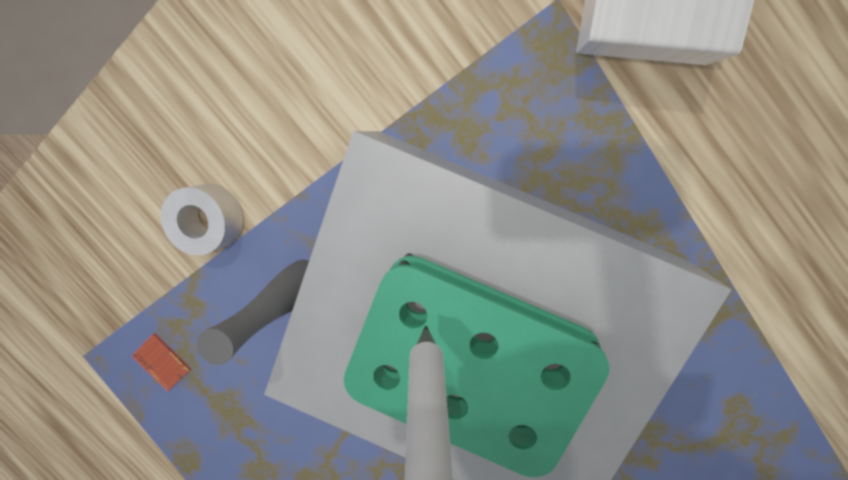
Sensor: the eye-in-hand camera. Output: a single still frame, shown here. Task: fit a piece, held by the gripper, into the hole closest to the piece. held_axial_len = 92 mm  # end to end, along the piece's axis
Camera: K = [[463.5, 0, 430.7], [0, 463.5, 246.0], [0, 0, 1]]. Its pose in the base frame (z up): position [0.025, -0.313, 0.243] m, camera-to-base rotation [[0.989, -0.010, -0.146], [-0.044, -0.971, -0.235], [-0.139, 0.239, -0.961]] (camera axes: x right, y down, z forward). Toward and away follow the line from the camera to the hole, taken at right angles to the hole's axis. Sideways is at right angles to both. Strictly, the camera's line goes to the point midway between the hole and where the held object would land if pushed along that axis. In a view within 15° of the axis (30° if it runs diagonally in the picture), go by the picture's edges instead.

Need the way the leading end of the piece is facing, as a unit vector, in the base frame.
[-0.15, 0.12, -0.98]

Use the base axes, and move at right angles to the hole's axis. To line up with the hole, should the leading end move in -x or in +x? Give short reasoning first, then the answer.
Move right ≈ -6.3 mm, along [0.91, -0.41, 0.00]
Move away from the camera ≈ 7.4 mm, along [-0.41, -0.91, 0.00]
x: -6.3 × 0.91 + 7.4 × -0.41 = -8.8 mm
Answer: -x

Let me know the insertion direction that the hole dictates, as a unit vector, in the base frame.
[0.00, 0.00, -1.00]

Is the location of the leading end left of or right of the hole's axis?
Right

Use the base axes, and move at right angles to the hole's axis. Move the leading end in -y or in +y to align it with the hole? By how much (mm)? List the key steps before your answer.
Move right ≈ -6.3 mm, along [0.91, -0.41, 0.00]
Move away from the camera ≈ 7.4 mm, along [-0.41, -0.91, 0.00]
y: -6.3 × -0.41 + 7.4 × -0.91 = -4.2 mm
Answer: -y, 4.2 mm

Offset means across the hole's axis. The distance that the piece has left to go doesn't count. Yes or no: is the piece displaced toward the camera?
Yes

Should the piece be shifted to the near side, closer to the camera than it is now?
No

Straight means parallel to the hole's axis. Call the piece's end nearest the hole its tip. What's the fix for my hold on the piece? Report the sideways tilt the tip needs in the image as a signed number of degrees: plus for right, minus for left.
11°

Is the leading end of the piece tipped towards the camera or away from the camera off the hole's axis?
Towards

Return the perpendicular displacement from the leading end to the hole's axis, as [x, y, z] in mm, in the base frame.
[-8.7, -4.2, 0.0]
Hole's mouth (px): (413, 315)
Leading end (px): (425, 326)
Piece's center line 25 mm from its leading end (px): (426, 368)
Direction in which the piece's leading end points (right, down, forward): [-0.02, -0.35, 0.94]
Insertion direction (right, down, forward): [0.14, -0.24, 0.96]
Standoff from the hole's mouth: 21.0 mm
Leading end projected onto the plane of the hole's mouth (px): (433, 305)
